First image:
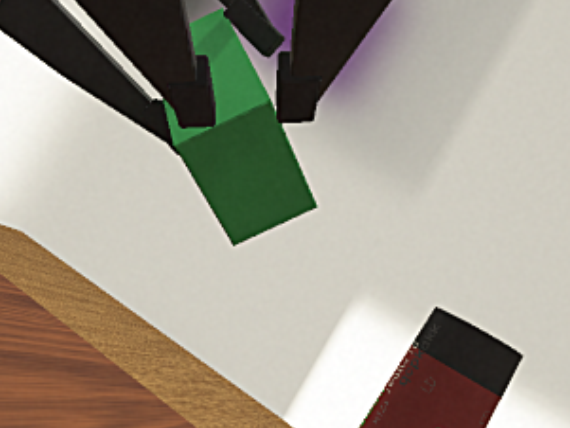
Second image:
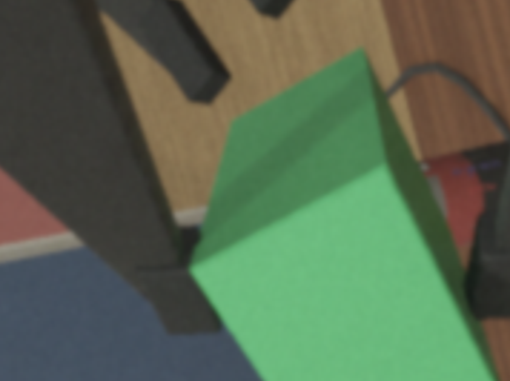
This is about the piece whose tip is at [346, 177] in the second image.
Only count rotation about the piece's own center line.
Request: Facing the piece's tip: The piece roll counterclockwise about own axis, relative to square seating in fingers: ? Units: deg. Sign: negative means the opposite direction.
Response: -25
